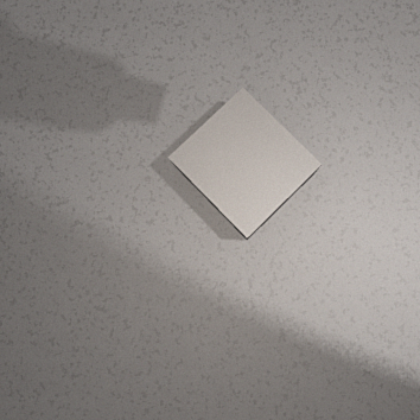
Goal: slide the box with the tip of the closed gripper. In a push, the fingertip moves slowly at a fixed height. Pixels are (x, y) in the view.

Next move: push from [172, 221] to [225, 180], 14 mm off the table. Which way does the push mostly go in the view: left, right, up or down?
right

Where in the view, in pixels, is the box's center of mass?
[245, 166]

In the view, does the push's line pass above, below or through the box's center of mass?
Through it

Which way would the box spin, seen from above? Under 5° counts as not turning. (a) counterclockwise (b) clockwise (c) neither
c
